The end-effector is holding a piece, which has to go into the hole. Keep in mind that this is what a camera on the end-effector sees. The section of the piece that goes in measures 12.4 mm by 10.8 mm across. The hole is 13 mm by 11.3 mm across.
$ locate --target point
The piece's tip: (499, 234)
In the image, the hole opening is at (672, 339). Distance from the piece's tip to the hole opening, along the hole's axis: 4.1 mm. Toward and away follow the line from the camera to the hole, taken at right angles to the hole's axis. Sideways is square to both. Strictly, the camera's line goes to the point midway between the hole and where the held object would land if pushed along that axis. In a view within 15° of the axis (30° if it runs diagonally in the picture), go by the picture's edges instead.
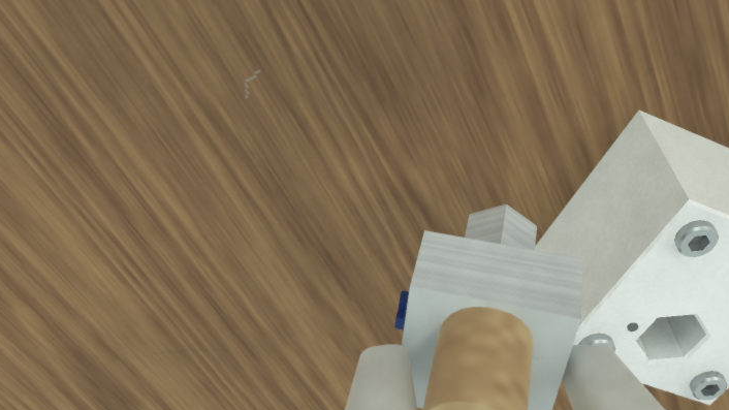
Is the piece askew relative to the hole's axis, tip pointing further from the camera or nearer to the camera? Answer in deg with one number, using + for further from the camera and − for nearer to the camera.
8

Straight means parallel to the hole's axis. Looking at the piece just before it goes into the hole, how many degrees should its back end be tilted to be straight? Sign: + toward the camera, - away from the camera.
-8°

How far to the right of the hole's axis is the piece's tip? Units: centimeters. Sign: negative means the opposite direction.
-2.1

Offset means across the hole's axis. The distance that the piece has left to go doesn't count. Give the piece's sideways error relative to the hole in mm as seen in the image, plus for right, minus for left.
-21 mm

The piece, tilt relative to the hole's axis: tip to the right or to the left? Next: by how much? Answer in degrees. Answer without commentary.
right, 13°

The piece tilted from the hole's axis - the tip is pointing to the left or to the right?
right

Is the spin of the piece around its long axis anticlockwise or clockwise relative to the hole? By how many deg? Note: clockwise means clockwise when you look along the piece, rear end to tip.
anticlockwise, 21°

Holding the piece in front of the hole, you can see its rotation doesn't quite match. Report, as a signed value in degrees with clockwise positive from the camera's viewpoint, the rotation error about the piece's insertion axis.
-21 degrees

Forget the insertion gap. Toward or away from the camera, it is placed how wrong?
Too much toward the camera
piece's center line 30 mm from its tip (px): (480, 360)
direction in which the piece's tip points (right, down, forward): [0.24, -0.63, 0.74]
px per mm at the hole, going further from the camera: 3.6
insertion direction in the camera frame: [-0.01, -0.67, 0.75]
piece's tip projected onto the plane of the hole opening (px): (495, 218)
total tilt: 15°
